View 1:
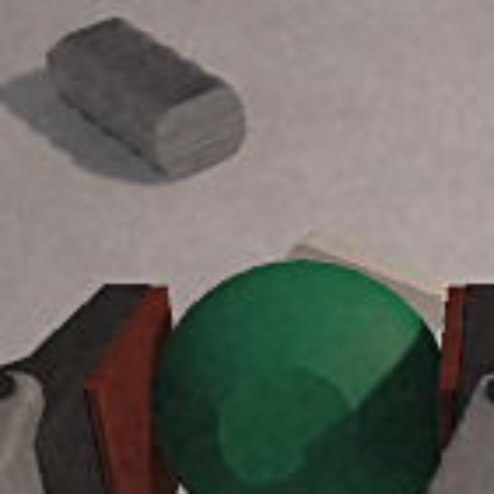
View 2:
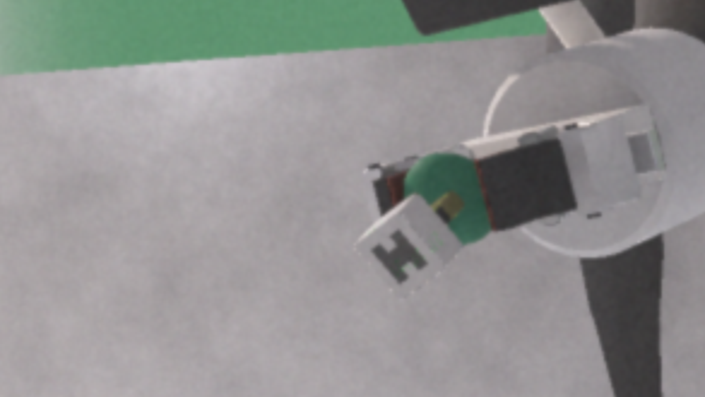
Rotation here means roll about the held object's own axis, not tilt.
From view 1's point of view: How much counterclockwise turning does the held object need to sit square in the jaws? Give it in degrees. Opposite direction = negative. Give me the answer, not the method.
22
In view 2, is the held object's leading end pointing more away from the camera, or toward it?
Toward
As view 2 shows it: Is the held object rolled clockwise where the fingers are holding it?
No
